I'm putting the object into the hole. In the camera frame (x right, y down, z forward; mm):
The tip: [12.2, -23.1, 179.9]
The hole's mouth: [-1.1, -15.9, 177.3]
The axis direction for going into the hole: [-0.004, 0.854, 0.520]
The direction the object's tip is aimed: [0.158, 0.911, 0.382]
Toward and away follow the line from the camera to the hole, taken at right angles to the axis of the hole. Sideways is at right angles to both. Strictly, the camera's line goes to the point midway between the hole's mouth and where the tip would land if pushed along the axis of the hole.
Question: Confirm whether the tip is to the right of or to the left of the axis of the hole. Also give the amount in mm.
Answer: right, 13.1 mm

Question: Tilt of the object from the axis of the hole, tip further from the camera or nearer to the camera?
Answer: nearer

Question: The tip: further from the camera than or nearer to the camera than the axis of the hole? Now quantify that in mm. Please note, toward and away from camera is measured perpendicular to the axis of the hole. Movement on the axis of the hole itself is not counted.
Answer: further, 6.4 mm

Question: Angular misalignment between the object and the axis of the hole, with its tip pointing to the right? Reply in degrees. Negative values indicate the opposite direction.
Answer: 10
